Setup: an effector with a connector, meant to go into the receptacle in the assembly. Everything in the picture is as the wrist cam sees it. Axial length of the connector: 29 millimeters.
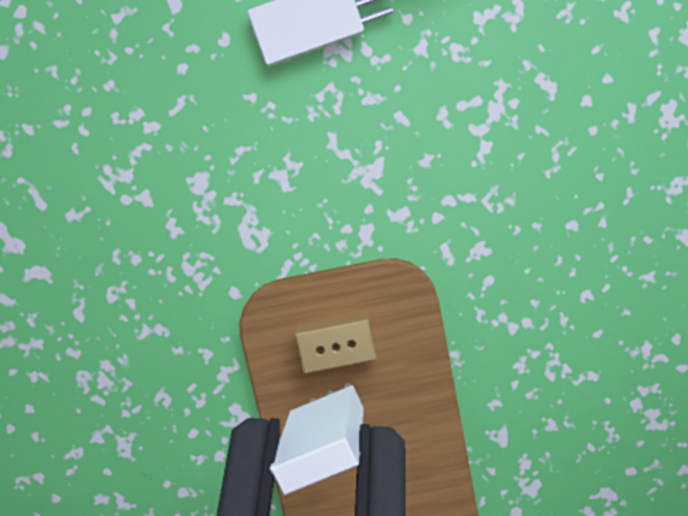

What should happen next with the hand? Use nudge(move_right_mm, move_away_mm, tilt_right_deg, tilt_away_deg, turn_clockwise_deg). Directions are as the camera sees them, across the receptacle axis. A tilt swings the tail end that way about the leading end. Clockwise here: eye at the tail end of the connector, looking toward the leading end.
nudge(-0.1, -0.1, 2, -1, 13)
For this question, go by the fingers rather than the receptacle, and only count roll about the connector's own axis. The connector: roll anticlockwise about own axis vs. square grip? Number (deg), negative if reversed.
29
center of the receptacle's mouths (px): x=335, y=347
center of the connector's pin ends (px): x=330, y=394
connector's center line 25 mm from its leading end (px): x=316, y=454
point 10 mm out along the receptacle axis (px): x=334, y=361
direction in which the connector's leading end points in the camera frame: [0.00, -0.20, 0.98]
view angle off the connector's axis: 21 degrees
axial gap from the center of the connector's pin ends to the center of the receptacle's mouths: 29.6 mm
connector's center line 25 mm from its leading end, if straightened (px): x=323, y=453
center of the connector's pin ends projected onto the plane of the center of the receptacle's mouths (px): x=336, y=347
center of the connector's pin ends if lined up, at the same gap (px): x=330, y=393
